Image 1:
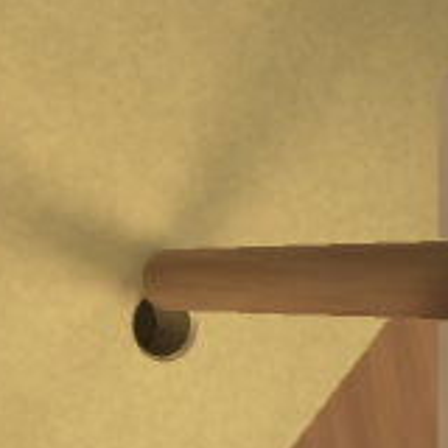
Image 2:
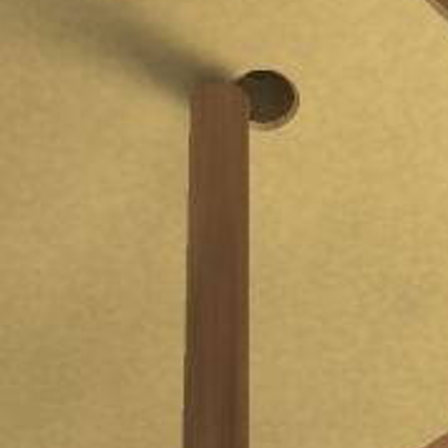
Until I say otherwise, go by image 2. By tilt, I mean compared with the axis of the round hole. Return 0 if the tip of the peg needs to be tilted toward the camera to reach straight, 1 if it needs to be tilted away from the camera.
1
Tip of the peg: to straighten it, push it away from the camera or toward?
Away
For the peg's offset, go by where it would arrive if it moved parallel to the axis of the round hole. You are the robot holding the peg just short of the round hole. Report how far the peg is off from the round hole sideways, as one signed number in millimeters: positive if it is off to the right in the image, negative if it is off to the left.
-3.0 mm
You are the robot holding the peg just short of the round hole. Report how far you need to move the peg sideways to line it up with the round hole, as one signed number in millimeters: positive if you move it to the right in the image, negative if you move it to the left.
+3.0 mm
